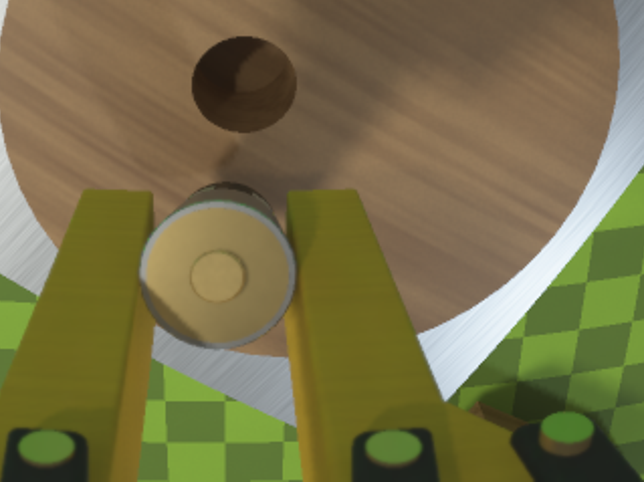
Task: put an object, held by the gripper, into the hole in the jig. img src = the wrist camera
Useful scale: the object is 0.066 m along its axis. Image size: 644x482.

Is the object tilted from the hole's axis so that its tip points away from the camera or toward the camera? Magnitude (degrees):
Away, 25°
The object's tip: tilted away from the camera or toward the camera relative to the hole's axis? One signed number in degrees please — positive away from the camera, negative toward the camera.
25
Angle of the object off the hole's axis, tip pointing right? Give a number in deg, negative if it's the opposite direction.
0
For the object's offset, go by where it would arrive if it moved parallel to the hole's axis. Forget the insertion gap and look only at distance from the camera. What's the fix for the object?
Move it toward the camera.
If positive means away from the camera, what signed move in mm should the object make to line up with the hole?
-24.4 mm
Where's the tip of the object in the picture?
(226, 230)
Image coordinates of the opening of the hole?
(244, 85)
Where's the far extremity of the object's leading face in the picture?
(227, 279)
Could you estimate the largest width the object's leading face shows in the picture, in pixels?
102 px
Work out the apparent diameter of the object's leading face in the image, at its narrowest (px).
97 px
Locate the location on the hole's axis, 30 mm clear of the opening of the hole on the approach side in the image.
(248, 153)
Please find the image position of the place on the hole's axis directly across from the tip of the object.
(245, 108)
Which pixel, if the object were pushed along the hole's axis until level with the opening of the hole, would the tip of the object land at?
(225, 203)
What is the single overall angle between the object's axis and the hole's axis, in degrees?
25°
